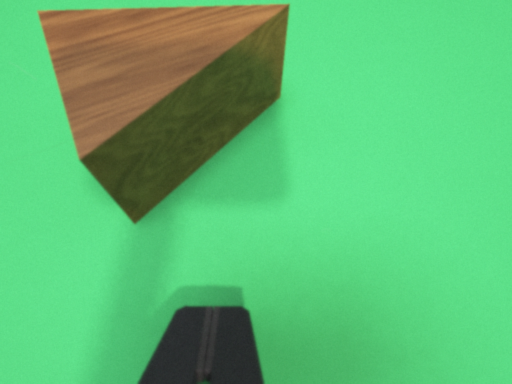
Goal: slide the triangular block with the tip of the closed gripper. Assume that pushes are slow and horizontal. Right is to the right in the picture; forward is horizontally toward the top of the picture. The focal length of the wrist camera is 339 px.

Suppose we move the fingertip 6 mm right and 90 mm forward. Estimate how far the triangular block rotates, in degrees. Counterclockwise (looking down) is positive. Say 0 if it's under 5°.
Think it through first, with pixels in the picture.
The push goes from (213, 310) to (244, 51).
In the picture, it goes mostly up.
The center of mass is at (159, 99). Projected to the push's height, it's at (166, 120).
The push's line passes right of the center of mass.
Pushing up, right of the center of mass, turns it counterclockwise.
Answer: 30

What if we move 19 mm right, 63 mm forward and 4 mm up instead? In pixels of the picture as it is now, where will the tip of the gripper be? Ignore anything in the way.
(284, 101)
